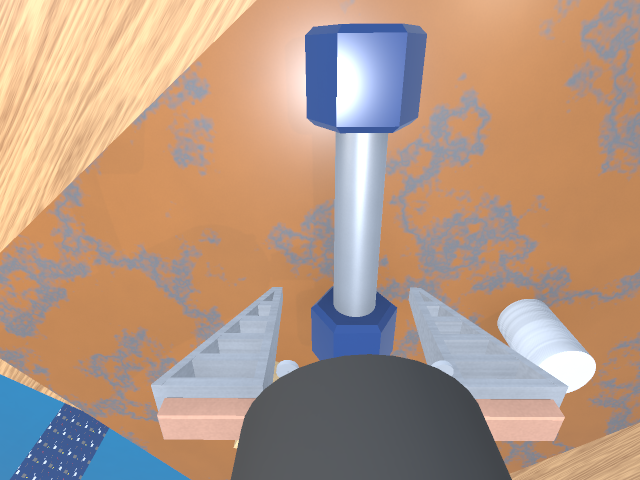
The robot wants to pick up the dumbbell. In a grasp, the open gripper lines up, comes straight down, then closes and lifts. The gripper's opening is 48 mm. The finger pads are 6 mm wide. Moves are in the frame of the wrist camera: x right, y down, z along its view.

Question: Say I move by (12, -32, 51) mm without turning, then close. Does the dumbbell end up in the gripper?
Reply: Yes
